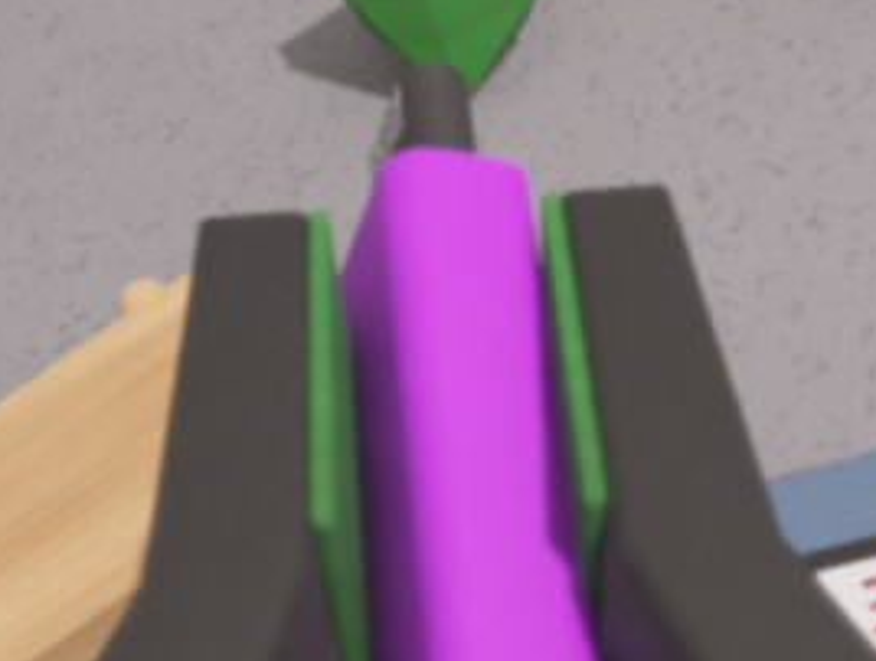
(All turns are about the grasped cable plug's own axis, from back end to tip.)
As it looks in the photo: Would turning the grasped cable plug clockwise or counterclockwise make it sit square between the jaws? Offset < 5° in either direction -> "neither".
counterclockwise
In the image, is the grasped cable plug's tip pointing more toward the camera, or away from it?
away
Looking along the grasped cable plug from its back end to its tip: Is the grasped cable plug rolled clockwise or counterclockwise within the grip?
clockwise
